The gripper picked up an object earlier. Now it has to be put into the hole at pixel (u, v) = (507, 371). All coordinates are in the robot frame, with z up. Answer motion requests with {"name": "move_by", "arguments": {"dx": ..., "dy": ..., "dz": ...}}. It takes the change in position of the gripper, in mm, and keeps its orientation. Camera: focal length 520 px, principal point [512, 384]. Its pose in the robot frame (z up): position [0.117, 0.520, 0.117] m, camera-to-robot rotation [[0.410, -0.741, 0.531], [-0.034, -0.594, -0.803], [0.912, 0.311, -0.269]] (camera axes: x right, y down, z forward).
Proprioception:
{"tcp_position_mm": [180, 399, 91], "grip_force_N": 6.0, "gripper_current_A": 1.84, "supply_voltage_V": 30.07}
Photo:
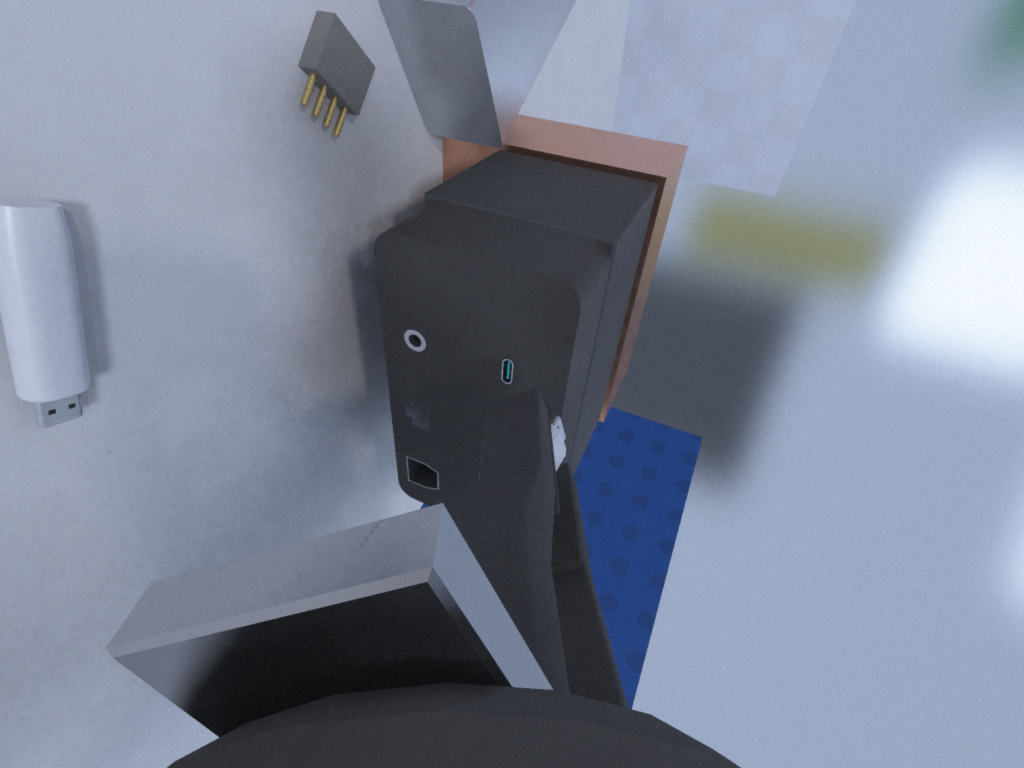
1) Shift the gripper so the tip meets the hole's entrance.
{"name": "move_by", "arguments": {"dx": 11, "dy": 3, "dz": -21}}

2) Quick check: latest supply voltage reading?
30.07 V
